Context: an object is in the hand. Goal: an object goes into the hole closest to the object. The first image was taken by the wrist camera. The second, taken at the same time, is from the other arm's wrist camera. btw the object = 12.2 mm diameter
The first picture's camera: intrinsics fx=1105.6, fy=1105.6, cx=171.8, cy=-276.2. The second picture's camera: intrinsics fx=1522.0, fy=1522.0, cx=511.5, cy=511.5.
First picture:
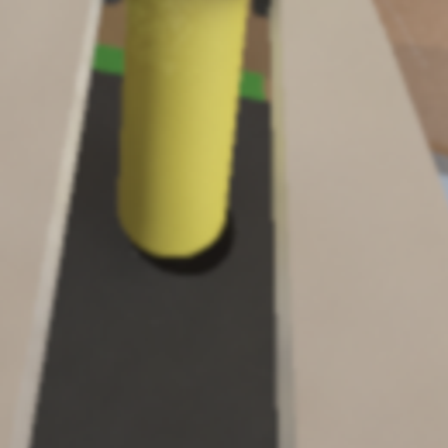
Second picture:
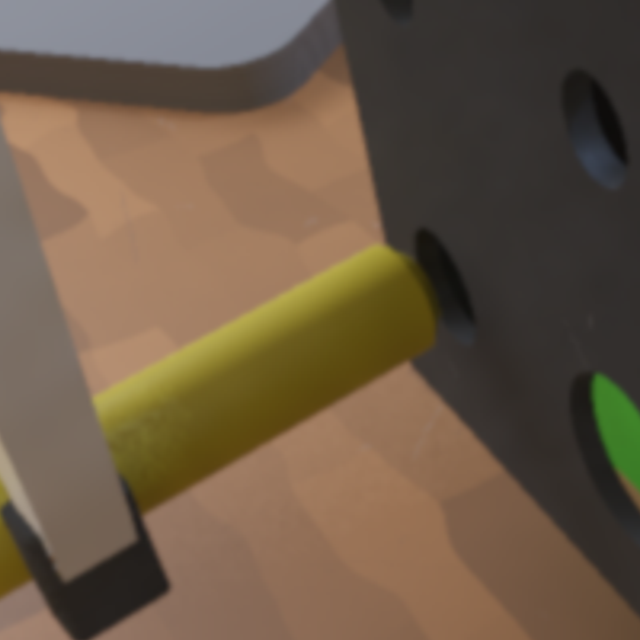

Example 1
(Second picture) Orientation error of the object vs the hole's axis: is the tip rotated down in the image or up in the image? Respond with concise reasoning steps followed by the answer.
Tip at [416, 289]
30 mm back along its center line: [171, 427]
If it were straight, that would be at [152, 404]
The difference has a component of 28.4 px down in the image
At about 10.21 px/mm, that's 28.4 / 10.21 = 2.8 mm
Its back end leans asin(2.8 / 30) = 5° that way, so its tip points up in the image
Answer: up

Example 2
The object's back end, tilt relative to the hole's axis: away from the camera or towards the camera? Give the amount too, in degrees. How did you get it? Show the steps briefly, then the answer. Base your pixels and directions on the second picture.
If it were straight, the object would be seen about 73° from end-on
It's seen about 67° from end-on
Its back end leans 73 - 67 = 6° towards the camera, so its tip points away from the camera
Answer: 6 deg towards

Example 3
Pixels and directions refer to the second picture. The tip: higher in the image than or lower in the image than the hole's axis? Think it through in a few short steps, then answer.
Tip at [416, 289], hole at [444, 286]
Gap along the axis ≈ 3.9 mm
Pushed straight in, it lands at [448, 275]
Its miss has a component of 9.1 px up in the image
Scale that way ≈ 9.44 px/mm
Offset = 9.1 / 9.44 = 1.0 mm
Answer: higher

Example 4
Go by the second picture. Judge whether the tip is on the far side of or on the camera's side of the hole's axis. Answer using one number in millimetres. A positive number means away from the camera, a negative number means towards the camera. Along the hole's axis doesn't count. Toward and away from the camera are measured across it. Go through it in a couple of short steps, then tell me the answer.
The second picture: tip at [416, 289], hole at [444, 286]
The first picture: tip at [170, 218], hole at [180, 223]
Let g be the gap along the axis, d the offset away from the second picture's camera, and s the offset downward in the second picture
s ≈ -1.0 mm
In the second picture it looks 2.8 mm out along the axis: 0.95 g + 0.31 d = 2.8
In the first picture it looks -1.2 mm across the axis (right is positive): 0.65 d - 0.76 s = -1.2
Solving: g = 3.9 mm, d = -3.0 mm
Answer: -3.0

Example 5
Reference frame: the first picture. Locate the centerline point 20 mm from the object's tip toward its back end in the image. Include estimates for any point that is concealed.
[179, 97]

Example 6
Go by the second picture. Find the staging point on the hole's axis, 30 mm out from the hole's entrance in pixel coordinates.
[189, 398]

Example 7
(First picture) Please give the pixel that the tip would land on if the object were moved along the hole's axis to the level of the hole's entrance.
[164, 239]

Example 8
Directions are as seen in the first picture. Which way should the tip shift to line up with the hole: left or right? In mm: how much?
1.2 mm right

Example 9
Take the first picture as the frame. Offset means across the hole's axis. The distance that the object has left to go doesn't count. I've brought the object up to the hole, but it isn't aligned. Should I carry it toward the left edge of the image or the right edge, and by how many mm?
The right edge, 1.2 mm
